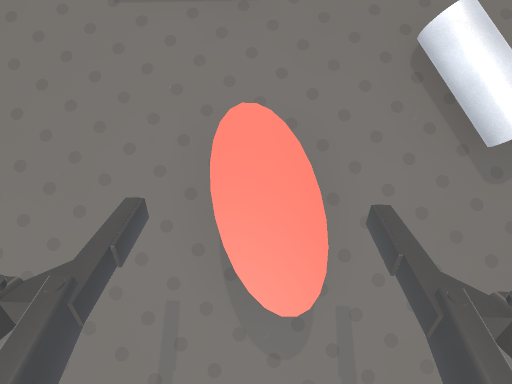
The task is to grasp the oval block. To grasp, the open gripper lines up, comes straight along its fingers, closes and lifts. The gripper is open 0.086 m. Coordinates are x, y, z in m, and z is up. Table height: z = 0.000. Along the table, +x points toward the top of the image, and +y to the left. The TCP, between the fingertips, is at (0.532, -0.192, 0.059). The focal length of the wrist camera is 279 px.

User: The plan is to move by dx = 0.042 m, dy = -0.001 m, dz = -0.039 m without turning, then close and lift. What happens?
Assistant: It's held firmly, and lifts cleanly.
